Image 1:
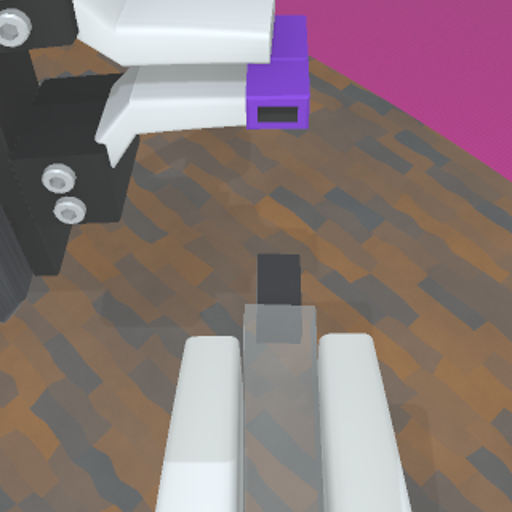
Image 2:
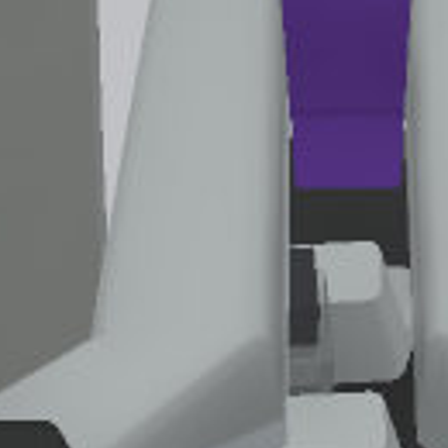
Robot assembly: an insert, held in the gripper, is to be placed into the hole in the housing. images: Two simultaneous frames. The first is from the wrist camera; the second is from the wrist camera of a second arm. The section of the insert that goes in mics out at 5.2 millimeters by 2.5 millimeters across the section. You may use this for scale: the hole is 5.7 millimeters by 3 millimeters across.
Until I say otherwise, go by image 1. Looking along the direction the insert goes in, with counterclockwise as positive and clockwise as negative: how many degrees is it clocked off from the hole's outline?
-5°
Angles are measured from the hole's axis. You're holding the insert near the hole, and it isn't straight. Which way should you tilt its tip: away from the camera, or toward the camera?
away
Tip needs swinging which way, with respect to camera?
Away from the camera.
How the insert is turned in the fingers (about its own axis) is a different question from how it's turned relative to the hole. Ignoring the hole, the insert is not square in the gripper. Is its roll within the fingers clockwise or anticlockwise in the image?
Clockwise
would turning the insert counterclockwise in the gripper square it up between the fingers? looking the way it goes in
yes
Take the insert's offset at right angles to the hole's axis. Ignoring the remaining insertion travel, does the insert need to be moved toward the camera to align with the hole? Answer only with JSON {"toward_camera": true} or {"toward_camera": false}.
{"toward_camera": true}
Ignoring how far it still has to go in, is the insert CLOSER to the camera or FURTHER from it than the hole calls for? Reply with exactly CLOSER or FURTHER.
FURTHER
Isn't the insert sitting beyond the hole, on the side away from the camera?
Yes
